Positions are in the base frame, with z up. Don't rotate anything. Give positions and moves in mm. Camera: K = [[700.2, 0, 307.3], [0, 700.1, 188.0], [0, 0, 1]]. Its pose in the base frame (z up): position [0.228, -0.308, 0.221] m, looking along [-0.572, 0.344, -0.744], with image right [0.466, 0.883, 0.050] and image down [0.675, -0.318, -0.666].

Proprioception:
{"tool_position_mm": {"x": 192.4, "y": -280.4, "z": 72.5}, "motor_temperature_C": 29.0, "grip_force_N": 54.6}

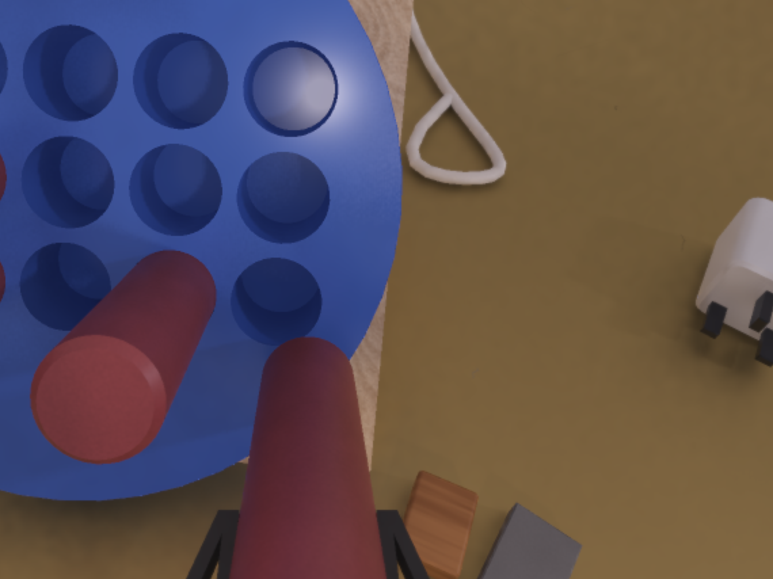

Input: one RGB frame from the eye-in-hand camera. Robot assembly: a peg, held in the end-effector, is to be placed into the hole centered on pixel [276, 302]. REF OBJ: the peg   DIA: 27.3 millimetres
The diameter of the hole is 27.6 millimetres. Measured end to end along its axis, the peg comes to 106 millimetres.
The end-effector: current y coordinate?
-280.4 mm
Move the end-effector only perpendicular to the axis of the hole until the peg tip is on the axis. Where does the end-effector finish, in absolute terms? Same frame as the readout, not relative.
{"x": 175.5, "y": -283.2, "z": 88.1}
